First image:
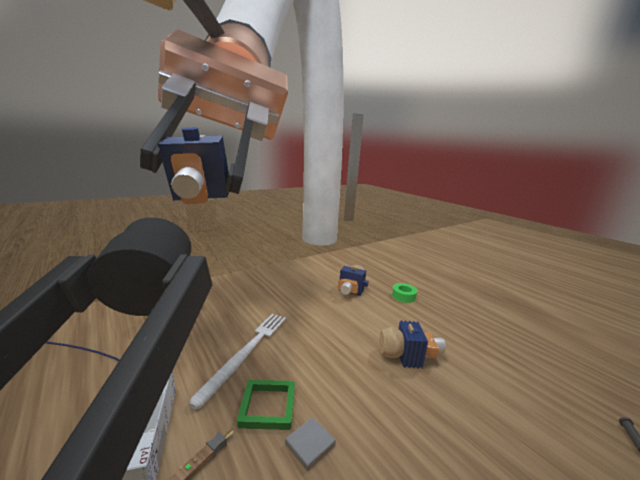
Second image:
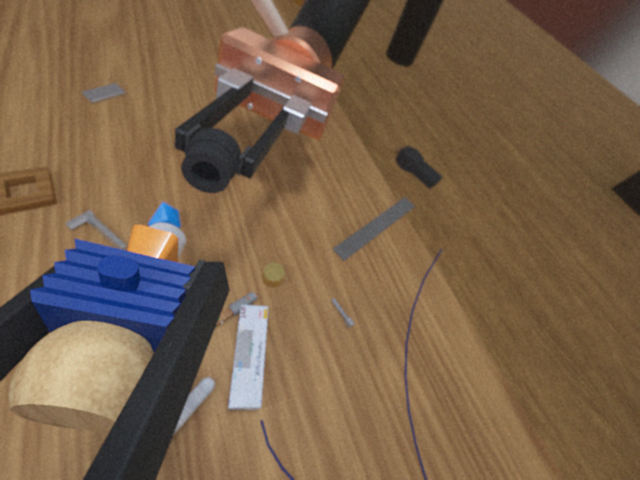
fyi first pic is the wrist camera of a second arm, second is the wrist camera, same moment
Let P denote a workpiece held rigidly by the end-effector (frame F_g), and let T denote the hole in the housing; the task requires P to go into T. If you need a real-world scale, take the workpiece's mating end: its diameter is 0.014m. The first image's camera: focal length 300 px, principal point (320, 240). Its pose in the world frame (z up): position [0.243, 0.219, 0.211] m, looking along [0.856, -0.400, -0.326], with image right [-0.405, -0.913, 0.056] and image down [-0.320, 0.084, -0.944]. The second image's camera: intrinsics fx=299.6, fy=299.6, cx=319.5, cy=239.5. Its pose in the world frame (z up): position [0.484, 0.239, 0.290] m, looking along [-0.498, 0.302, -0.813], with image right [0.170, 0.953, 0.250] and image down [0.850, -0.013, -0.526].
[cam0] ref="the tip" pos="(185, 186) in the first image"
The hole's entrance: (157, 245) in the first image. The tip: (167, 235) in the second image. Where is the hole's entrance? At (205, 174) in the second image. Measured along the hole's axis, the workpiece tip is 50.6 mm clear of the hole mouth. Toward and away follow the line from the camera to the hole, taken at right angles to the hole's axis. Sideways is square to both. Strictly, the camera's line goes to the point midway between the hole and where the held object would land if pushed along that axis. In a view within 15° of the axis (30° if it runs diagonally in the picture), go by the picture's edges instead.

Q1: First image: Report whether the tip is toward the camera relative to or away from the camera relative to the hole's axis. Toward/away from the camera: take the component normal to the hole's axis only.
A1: toward

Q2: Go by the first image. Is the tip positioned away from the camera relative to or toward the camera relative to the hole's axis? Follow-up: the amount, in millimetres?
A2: toward, 4.5 mm

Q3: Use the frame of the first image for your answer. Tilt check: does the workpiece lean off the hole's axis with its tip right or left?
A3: left
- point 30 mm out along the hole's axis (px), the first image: (175, 211)
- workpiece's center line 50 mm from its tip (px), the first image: (203, 160)
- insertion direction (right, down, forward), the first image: [0.17, 0.52, -0.84]
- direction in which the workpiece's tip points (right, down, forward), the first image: [0.15, 0.50, -0.85]
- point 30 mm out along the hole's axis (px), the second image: (188, 210)
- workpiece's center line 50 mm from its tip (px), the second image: (96, 365)
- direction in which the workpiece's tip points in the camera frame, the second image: [0.03, -0.71, 0.70]
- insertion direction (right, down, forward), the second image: [0.00, -0.70, 0.71]
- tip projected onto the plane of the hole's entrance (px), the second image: (203, 166)
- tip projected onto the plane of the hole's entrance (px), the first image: (159, 235)

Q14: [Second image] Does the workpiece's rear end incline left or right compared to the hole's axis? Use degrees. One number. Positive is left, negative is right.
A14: 1.2
